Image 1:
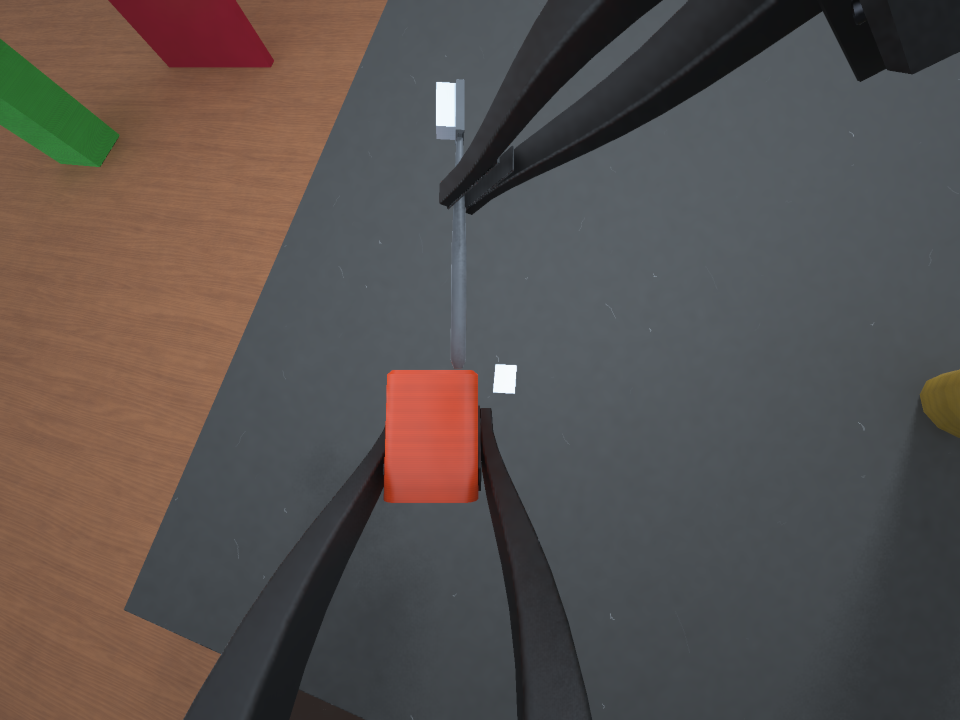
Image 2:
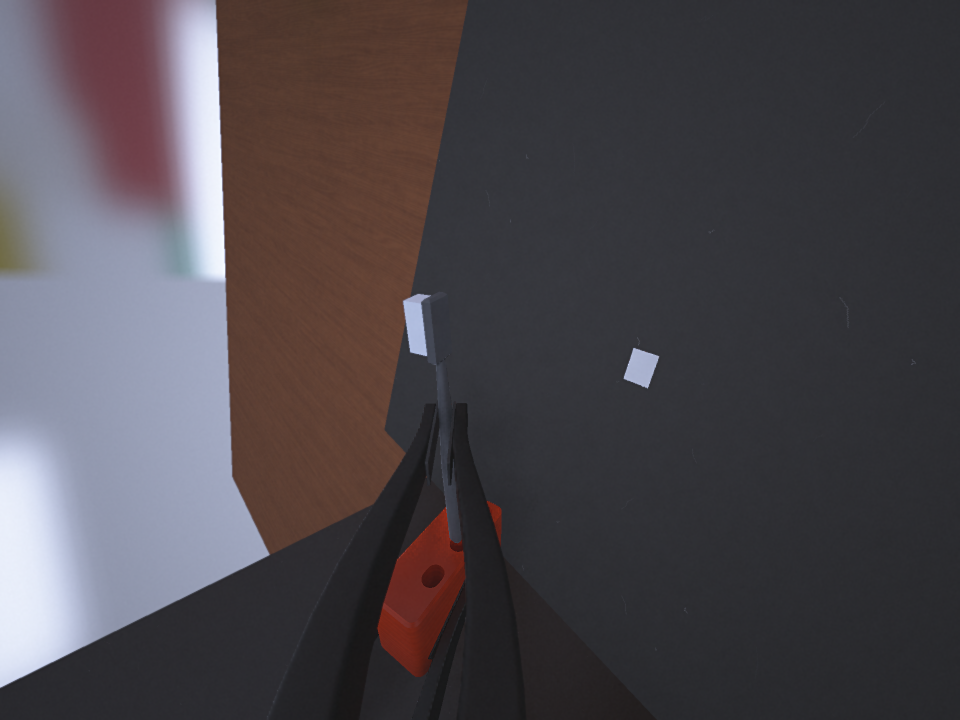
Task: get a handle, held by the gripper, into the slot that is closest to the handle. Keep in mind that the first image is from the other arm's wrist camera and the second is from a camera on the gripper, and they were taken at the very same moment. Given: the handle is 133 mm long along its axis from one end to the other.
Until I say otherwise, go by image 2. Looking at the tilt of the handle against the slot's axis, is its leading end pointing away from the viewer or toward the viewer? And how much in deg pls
2° away
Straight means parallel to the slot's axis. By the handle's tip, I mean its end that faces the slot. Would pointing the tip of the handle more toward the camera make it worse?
No
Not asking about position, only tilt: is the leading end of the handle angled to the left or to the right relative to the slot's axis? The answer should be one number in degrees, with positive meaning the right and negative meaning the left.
+2
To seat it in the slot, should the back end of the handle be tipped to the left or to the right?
right
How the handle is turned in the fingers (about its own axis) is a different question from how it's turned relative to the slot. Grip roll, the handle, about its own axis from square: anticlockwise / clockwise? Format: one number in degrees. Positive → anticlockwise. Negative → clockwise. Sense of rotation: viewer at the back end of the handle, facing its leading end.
-29
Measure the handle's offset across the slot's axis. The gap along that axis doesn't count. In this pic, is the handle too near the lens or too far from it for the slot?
Too near
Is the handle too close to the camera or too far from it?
Too close
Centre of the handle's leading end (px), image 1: (458, 368)
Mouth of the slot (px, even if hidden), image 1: (458, 378)
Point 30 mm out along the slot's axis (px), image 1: (458, 313)
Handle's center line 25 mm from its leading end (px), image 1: (458, 313)
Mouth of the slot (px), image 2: (460, 541)
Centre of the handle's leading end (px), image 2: (457, 538)
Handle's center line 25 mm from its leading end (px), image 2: (454, 505)
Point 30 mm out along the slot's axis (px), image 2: (458, 500)
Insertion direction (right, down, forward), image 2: [0.02, 0.90, 0.43]
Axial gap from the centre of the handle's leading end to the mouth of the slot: 4.5 mm
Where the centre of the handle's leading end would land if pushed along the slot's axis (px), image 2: (458, 544)
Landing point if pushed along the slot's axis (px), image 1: (458, 378)
